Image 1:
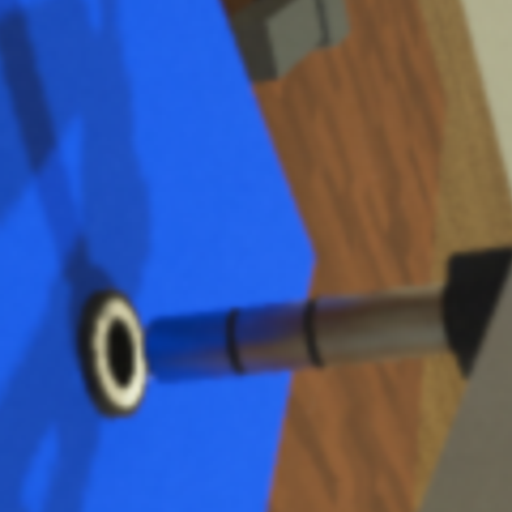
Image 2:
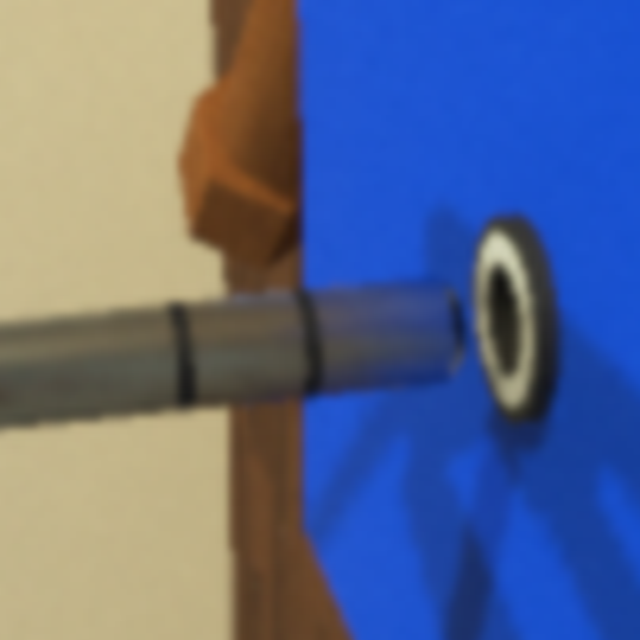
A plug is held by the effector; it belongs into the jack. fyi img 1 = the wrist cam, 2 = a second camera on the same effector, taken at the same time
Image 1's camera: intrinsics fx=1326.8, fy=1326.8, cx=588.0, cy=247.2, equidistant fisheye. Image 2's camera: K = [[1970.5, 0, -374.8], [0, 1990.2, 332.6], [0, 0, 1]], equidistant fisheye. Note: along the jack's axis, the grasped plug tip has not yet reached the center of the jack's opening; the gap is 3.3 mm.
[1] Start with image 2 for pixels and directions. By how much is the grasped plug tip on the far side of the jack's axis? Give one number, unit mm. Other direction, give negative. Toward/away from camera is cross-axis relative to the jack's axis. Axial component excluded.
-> -0.3
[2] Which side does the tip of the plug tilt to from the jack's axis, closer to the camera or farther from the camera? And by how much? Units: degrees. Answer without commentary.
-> 0 deg
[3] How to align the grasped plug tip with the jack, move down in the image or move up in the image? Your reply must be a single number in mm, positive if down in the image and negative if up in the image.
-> -0.2
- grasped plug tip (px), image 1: (150, 351)
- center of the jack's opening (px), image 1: (120, 353)
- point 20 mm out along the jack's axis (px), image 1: (318, 331)
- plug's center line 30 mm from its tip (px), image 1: (460, 316)
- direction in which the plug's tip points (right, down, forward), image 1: [-0.99, 0.12, 0.10]
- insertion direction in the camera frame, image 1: [-0.99, 0.12, 0.09]
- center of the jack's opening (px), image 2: (504, 320)
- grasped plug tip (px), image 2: (454, 328)
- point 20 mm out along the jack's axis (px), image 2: (181, 353)
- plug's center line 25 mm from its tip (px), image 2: (42, 371)
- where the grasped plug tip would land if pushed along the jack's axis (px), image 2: (505, 322)
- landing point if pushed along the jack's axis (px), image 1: (119, 355)
